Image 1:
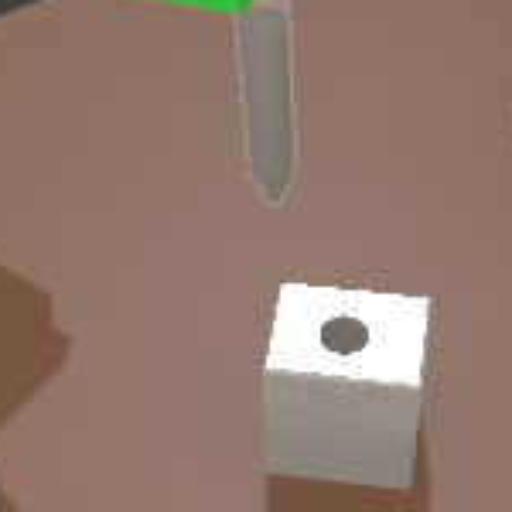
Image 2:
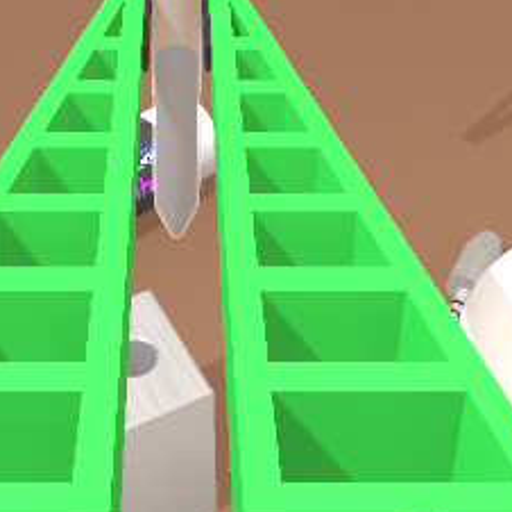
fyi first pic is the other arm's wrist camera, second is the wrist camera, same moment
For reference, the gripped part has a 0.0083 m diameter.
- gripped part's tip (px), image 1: (274, 203)
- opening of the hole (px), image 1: (344, 334)
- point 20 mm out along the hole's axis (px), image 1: (347, 265)
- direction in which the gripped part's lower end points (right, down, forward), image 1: [0.03, 0.59, 0.80]
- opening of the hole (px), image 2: (134, 356)
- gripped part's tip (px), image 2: (176, 235)
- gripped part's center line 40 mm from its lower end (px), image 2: (176, 47)
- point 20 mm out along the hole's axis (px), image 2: (129, 282)
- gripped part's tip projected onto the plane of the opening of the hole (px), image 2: (182, 392)
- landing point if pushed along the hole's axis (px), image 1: (277, 347)
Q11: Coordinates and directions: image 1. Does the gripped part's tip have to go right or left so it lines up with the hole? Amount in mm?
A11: right, 13 mm
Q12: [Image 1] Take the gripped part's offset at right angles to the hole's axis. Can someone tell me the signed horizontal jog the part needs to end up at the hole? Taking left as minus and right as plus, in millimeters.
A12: +13 mm
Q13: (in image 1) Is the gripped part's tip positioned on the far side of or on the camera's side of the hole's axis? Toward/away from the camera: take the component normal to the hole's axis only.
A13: camera's side
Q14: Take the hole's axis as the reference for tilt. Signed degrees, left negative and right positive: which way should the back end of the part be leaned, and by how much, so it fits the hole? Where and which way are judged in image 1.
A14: +1.8°
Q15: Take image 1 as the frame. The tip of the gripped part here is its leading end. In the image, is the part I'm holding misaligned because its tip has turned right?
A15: Yes
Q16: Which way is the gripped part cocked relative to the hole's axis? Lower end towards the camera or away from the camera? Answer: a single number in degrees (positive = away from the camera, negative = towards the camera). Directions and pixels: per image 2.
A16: 1.0
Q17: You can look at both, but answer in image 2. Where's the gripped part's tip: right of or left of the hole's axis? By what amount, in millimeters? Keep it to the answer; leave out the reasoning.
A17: right, 9 mm
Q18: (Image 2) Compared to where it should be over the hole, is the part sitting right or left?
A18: right
